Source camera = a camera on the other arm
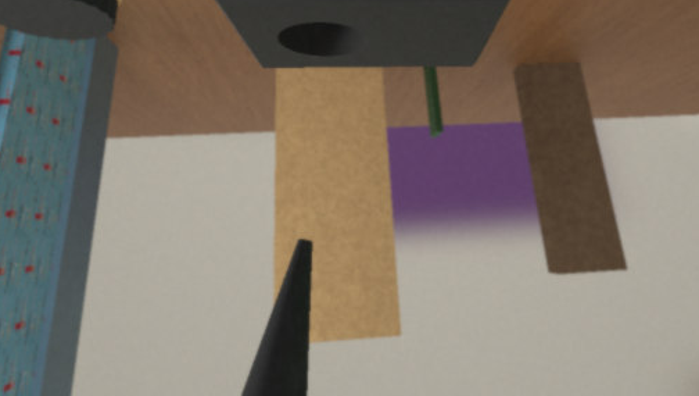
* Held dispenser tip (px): (305, 240)
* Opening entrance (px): (322, 40)
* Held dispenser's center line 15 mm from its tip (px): (282, 359)
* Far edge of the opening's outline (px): (321, 56)
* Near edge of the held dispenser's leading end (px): (305, 239)
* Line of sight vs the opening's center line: 68°
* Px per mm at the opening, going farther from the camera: 2.3
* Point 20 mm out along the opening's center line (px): (318, 167)
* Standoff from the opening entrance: 30.0 mm
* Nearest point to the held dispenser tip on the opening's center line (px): (315, 240)
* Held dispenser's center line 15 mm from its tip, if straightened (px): (300, 358)
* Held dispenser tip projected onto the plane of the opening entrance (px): (313, 51)
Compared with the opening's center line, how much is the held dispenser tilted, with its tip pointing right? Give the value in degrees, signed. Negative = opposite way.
9
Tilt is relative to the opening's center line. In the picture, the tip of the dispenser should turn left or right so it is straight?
left
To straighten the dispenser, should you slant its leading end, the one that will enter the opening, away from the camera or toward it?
toward
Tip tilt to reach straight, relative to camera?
9° toward the camera.
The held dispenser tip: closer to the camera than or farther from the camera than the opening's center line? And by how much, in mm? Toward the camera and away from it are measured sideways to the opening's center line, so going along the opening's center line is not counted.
Farther, 5.0 mm
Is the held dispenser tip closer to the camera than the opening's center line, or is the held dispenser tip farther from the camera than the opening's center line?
Farther
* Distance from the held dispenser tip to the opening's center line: 5.2 mm
